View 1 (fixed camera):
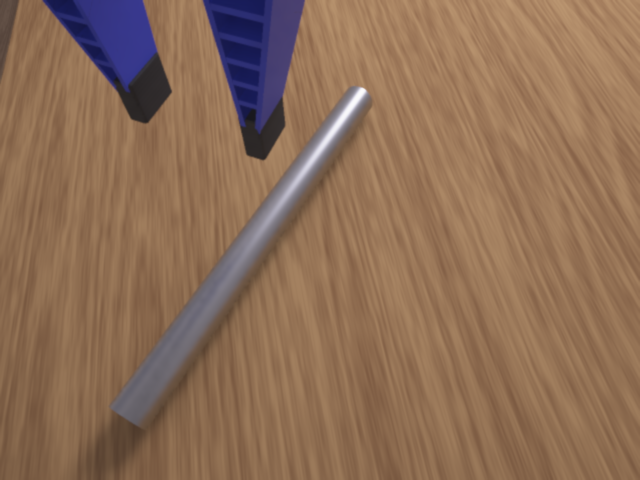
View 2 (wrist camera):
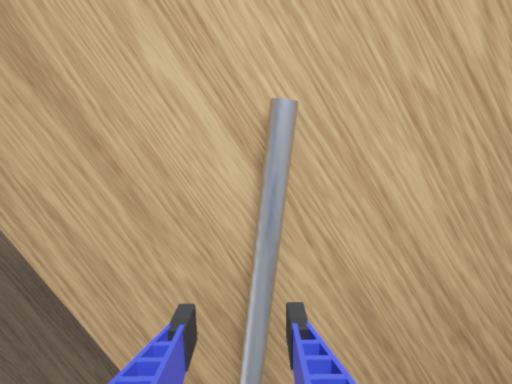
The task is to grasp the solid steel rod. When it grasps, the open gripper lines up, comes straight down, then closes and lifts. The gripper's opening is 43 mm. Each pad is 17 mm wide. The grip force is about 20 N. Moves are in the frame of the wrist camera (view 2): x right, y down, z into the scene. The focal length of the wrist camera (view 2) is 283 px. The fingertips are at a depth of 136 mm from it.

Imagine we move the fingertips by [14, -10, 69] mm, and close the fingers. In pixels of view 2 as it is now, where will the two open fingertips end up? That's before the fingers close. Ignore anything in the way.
[236, 264] and [295, 263]

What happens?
It slips out of the fingers as they lift.
